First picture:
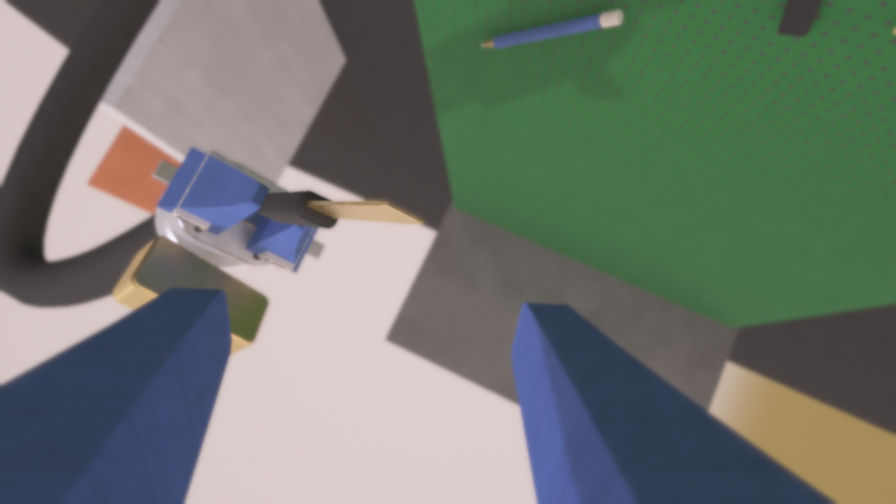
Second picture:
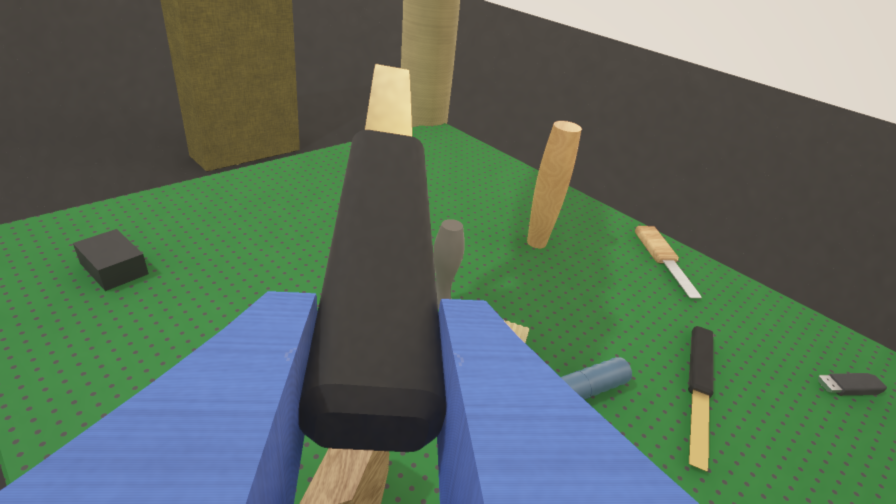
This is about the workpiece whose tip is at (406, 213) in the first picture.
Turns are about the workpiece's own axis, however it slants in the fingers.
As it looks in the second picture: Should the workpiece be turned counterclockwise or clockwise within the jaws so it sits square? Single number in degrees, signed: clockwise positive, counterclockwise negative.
-4.1

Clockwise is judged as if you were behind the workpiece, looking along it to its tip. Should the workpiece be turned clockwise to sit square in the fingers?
no

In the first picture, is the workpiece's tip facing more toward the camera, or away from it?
toward

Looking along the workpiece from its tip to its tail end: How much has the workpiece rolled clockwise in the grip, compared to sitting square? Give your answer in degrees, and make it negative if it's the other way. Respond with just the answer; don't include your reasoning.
-4.1
